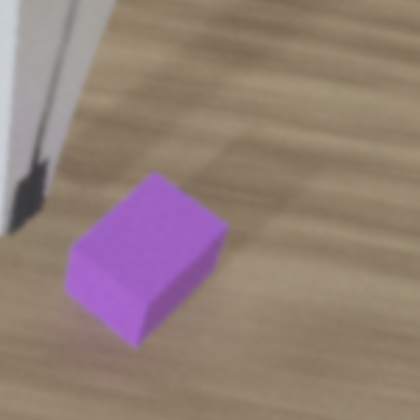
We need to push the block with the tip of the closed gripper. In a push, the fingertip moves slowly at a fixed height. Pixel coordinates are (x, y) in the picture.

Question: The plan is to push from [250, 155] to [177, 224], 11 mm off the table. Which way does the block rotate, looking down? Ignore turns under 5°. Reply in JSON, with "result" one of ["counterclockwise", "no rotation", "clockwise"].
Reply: {"result": "no rotation"}
